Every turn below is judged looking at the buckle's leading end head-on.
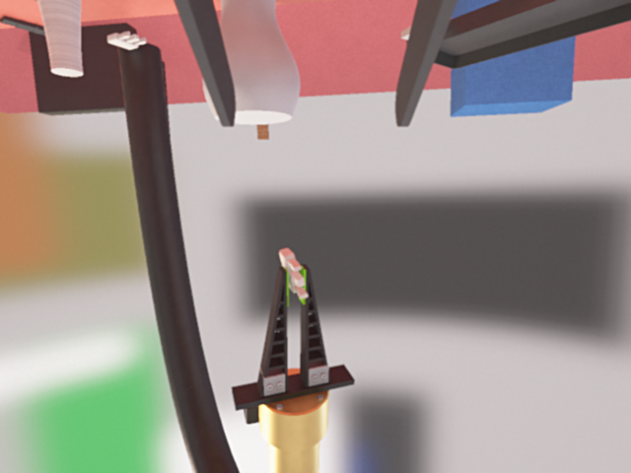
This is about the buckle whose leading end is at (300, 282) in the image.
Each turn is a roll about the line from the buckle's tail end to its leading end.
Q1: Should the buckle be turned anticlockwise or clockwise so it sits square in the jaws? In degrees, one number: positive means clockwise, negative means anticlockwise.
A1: 13
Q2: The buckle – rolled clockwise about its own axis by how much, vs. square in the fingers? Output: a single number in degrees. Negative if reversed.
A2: -13
